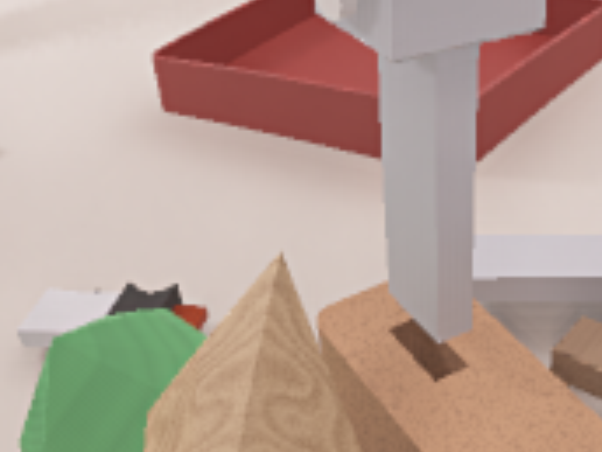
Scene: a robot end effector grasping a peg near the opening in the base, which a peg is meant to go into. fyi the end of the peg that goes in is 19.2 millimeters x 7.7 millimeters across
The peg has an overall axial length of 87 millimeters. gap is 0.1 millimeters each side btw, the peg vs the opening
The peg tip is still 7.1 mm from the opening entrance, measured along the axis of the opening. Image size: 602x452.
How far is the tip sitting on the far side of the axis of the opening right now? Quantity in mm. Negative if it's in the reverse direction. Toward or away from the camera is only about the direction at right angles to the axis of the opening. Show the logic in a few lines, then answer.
Tip at [429, 310], opening at [427, 347]
Gap along the axis ≈ 7.1 mm
Pushed straight in, it lands at [431, 337]
Its miss has a component of 9.0 px away from the camera
Scale that way ≈ 3.19 px/mm
Offset = 9.0 / 3.19 = 2.8 mm
Final answer: 2.8
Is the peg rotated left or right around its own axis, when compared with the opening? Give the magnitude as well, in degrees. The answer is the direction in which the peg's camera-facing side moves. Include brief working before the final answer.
Across its tip, its midline runs from [412, 317] to [445, 303]
Matched to the opening, that would run from [412, 317] to [446, 304]
So it's rolled about 1° right
Final answer: right, 1°
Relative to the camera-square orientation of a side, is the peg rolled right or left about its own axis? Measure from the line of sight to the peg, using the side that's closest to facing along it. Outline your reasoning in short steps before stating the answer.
Across its tip, its midline runs from [412, 317] to [445, 303]
Square to the camera, that would run from [410, 311] to [448, 309]
So it's rolled about 30° right
Final answer: right
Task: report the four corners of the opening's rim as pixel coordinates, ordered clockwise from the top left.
[387, 329], [420, 315], [469, 366], [435, 381]
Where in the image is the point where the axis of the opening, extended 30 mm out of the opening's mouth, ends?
[418, 222]
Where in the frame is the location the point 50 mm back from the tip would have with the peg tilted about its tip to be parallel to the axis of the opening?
[415, 79]
